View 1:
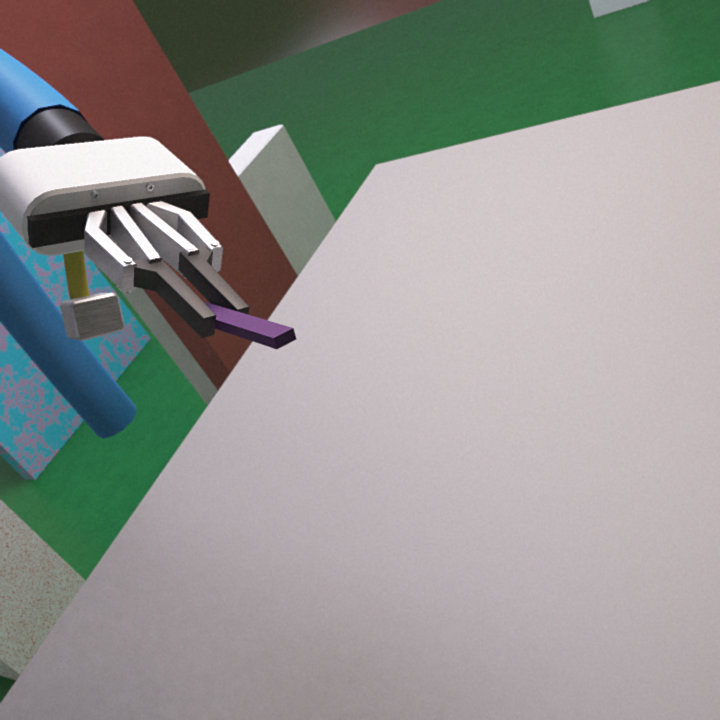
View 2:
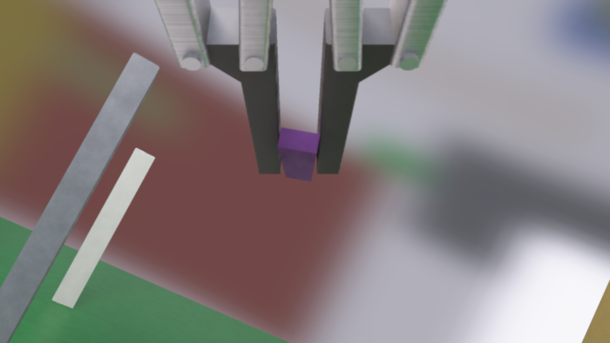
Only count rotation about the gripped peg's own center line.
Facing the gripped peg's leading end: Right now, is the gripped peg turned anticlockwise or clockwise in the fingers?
Anticlockwise
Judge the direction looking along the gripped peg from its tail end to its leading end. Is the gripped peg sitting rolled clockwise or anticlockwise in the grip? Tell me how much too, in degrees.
10° clockwise
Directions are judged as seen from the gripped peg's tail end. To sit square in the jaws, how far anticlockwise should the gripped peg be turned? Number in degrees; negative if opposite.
10
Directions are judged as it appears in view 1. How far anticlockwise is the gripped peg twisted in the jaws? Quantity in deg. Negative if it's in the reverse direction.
10
